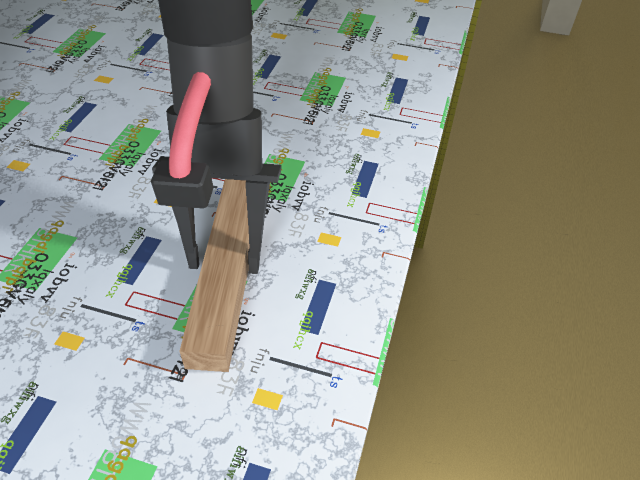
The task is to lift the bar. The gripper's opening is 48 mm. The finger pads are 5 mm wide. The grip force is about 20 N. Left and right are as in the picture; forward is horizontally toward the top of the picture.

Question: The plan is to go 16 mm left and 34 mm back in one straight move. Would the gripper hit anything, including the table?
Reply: Yes.
